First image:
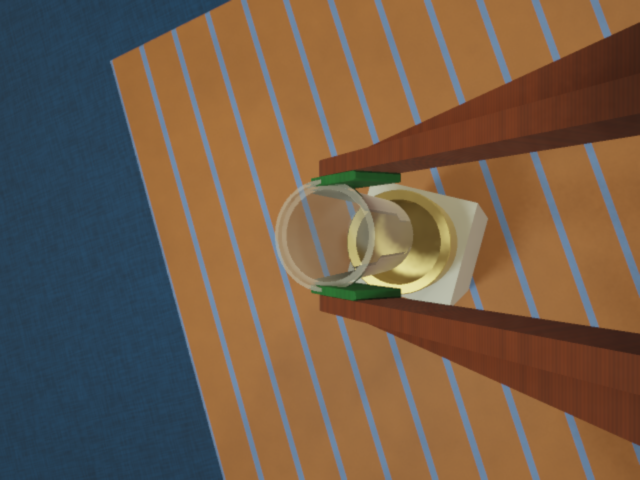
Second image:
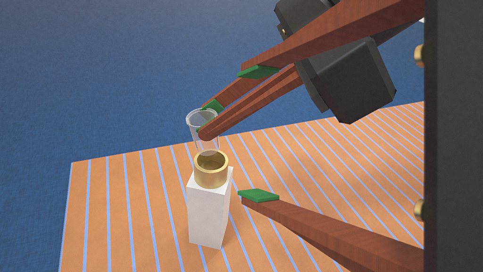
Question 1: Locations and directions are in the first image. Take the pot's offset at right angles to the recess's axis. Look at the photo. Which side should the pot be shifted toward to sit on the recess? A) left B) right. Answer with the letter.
B
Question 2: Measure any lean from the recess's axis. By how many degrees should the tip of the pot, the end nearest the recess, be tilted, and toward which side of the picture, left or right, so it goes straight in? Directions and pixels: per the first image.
9.4° to the left
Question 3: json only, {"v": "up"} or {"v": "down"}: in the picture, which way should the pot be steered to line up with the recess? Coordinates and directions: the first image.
{"v": "down"}
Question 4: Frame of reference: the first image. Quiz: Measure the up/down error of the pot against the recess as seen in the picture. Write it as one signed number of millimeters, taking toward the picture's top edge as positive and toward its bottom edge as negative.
+1.9 mm
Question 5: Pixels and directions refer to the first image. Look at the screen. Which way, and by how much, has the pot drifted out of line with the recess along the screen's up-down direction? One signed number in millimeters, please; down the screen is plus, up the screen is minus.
-1.9 mm
